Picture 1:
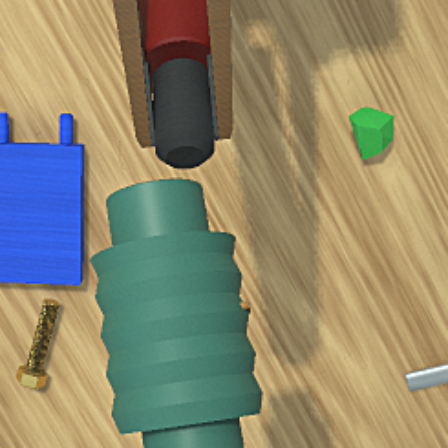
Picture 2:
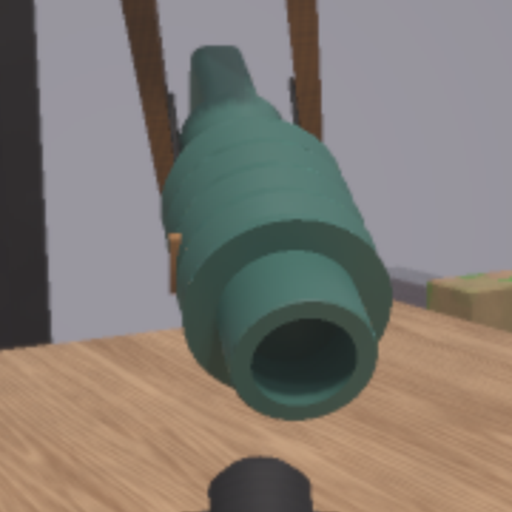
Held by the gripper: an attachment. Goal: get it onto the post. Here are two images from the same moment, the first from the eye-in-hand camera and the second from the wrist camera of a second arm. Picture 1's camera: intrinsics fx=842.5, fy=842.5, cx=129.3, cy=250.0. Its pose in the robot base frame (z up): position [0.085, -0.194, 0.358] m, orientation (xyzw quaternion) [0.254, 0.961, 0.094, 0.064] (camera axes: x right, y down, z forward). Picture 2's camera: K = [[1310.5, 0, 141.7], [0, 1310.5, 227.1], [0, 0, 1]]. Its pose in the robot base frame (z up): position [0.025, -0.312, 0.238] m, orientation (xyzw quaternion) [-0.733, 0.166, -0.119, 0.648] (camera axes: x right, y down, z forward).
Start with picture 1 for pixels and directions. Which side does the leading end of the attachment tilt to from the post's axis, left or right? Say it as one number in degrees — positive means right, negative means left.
-7

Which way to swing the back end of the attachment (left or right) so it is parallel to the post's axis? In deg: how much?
7 deg left

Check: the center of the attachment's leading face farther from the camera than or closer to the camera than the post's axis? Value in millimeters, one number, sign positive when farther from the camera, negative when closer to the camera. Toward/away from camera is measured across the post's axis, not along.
-5.5

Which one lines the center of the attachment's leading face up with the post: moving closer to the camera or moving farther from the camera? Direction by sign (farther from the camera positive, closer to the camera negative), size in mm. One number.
5.5

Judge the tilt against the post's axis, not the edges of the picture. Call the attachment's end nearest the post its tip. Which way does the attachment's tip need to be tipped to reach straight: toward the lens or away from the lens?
Away from the lens, by 18°.

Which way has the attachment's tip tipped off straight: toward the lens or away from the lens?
Toward the lens, by 18°.
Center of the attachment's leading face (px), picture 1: (153, 193)
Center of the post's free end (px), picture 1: (185, 158)
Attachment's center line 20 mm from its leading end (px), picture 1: (170, 297)
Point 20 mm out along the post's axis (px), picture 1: (189, 244)
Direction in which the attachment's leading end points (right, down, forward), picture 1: [-0.14, -0.97, 0.20]
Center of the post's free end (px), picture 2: (258, 473)
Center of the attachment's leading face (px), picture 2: (304, 362)
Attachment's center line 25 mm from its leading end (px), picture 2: (269, 255)
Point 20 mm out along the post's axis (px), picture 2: (249, 337)
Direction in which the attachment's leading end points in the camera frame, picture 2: [0.09, 0.50, -0.86]
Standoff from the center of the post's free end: 11.7 mm
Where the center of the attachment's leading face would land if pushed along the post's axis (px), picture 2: (312, 446)
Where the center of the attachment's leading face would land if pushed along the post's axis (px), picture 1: (152, 143)
